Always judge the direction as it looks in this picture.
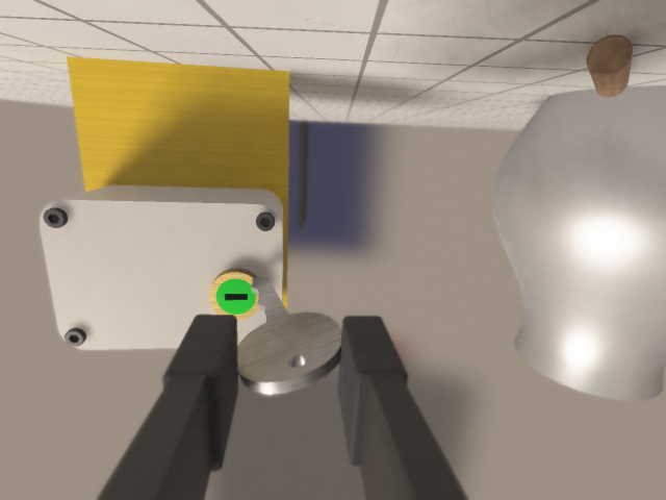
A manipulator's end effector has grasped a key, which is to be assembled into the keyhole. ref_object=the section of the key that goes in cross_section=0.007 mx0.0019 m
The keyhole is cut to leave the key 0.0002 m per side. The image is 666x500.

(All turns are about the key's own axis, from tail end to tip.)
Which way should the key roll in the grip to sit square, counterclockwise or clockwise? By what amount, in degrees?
15.1° clockwise
